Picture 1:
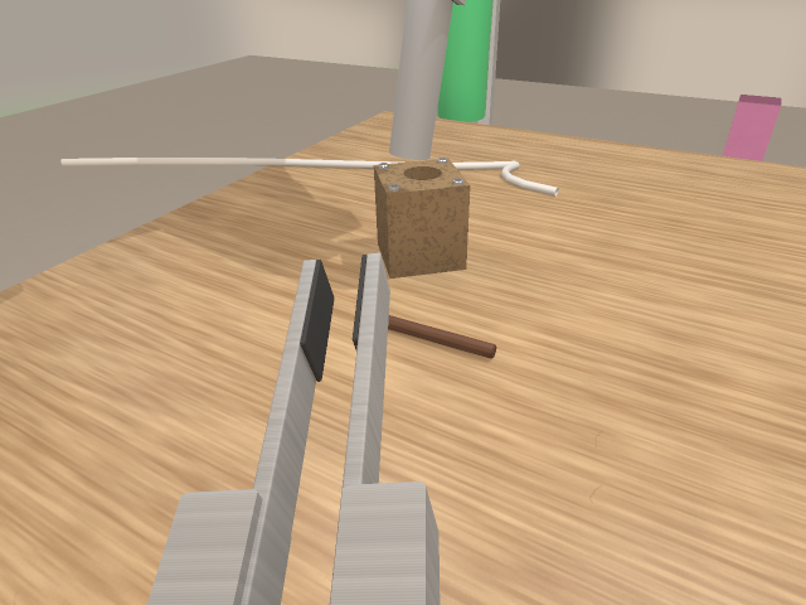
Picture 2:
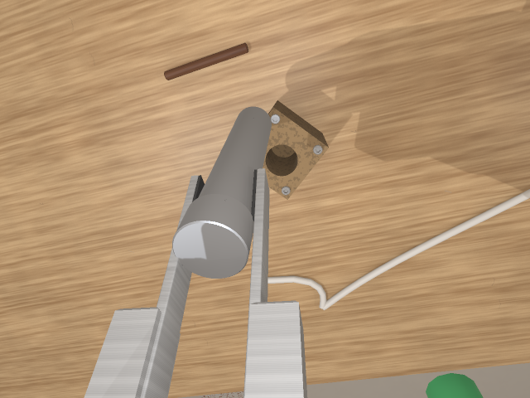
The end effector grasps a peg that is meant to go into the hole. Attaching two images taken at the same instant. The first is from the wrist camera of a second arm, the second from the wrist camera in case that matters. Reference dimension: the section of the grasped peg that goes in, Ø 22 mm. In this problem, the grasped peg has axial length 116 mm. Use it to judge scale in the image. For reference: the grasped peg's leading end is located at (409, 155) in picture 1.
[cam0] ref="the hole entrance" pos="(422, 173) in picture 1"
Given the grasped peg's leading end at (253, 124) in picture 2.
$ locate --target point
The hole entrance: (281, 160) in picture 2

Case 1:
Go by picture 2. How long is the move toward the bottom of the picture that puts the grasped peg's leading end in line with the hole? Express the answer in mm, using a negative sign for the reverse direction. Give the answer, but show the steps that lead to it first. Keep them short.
Tip at (253, 124), hole at (281, 160)
Gap along the axis ≈ 22.3 mm
Pushed straight in, it lands at (257, 119)
Its miss has a component of 41.2 px toward the top of the picture
Scale that way ≈ 1.43 px/mm
Offset = 41.2 / 1.43 = 28.8 mm
=> 28.8
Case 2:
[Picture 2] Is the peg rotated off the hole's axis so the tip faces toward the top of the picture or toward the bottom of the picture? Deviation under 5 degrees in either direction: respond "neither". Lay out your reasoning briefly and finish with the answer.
Tip at (253, 124)
50 mm back along its center line: (241, 160)
If it were straight, that would be at (241, 140)
The difference has a component of 20.9 px toward the bottom of the picture
At about 2.03 px/mm, that's 20.9 / 2.03 = 10.3 mm
Its back end leans asin(10.3 / 50) = 12° that way, so its tip points toward the top of the picture
=> Up
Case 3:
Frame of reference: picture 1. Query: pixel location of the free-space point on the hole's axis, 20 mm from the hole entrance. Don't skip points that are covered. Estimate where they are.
(422, 140)
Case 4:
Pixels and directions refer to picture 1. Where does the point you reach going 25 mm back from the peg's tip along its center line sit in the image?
(416, 106)
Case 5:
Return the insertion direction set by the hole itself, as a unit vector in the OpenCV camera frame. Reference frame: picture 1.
[0.02, 0.83, 0.55]
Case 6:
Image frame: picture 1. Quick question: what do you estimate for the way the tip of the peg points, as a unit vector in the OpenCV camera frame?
[-0.13, 0.89, 0.43]
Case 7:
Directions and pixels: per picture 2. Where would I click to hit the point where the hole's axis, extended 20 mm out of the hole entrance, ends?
(280, 168)
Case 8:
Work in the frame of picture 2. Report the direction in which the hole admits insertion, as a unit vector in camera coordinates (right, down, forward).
[0.09, -0.37, 0.93]
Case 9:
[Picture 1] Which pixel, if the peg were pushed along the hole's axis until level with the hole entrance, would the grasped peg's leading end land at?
(410, 194)
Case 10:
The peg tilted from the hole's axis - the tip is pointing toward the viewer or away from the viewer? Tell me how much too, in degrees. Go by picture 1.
8 degrees toward
